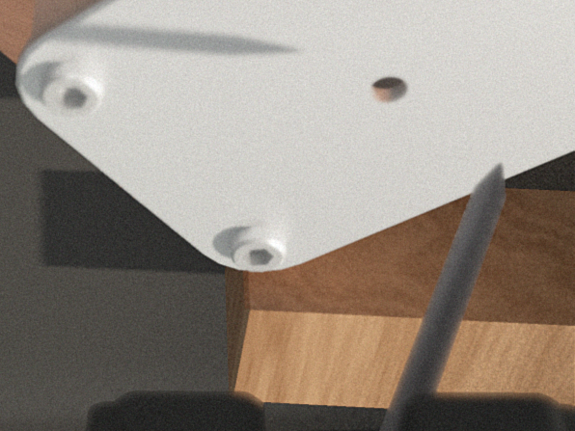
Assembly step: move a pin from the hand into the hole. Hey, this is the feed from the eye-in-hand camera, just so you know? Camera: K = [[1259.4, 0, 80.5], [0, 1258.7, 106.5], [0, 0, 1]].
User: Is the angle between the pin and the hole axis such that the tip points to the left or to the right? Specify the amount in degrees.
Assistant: Right, 21°
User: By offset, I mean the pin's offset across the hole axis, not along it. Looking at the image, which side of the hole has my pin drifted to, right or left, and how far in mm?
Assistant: Right, 7 mm
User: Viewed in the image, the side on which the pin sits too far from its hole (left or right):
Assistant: Right
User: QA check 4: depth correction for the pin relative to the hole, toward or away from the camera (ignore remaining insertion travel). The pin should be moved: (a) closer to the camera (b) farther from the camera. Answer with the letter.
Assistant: b
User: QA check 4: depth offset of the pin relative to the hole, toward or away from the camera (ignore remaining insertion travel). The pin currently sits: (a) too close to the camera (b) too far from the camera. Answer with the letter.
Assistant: a
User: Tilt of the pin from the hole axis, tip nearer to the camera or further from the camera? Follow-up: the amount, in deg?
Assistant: Further, 12°
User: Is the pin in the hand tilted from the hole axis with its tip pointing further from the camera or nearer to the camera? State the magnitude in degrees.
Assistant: Further, 12°
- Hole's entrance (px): (388, 89)
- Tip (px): (500, 164)
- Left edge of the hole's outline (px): (369, 93)
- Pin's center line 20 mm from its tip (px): (427, 359)
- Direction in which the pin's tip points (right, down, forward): [0.45, -0.60, 0.66]
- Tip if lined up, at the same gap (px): (405, 192)
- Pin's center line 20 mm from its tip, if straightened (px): (555, 399)
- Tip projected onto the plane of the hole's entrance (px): (476, 60)
